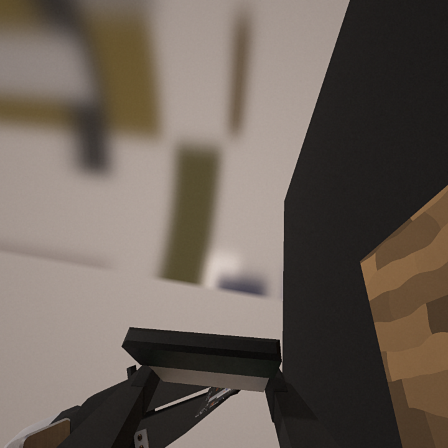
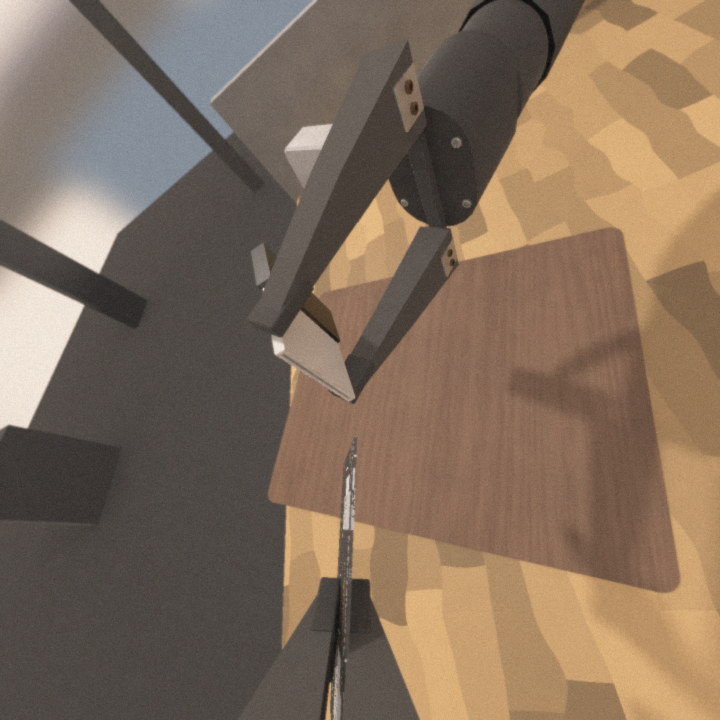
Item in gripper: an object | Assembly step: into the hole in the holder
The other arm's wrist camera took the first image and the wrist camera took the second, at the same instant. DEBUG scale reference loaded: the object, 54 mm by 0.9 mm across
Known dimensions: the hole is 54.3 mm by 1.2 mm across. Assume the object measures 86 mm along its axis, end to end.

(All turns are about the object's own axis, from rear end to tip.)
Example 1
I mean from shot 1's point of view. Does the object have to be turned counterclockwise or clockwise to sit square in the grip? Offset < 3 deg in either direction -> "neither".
clockwise
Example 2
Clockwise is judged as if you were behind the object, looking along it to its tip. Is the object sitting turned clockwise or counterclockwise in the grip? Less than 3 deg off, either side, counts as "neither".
clockwise
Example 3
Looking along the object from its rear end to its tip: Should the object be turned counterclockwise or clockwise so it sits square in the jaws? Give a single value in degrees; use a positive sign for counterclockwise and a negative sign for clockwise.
7
